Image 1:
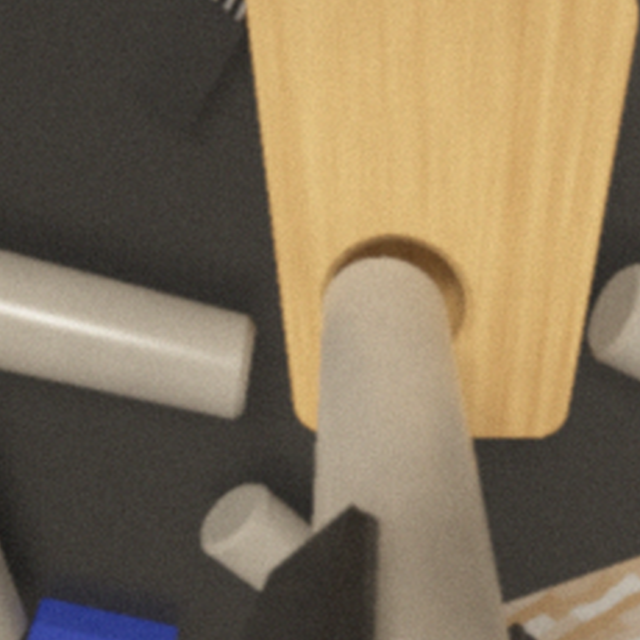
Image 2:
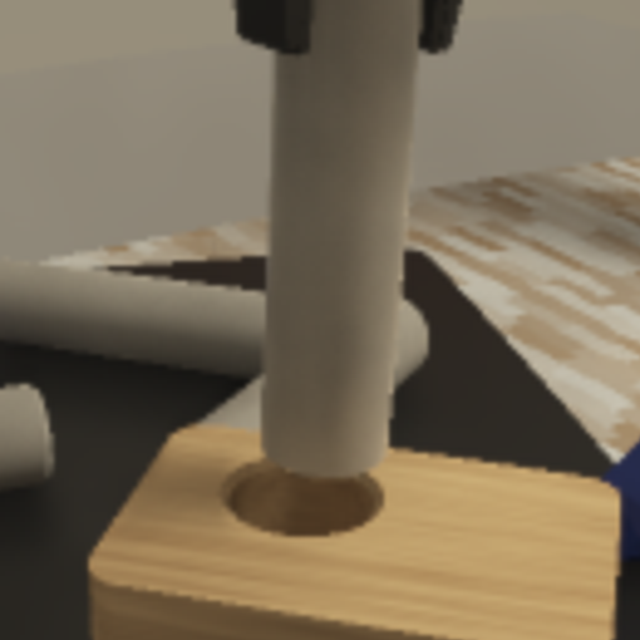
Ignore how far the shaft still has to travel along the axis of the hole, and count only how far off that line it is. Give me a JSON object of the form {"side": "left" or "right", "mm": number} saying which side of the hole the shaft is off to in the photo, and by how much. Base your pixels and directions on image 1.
{"side": "left", "mm": 3.1}
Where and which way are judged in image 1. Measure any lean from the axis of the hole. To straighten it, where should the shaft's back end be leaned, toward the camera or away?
It should be leaned away from the camera.
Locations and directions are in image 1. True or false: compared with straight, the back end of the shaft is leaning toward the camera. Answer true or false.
true
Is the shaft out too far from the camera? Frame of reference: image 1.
No
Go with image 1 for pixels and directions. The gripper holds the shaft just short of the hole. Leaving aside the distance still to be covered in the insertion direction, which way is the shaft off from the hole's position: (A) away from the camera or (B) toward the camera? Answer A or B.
B
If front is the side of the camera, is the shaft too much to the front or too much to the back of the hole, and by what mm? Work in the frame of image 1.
Too much to the front, 3.7 mm.
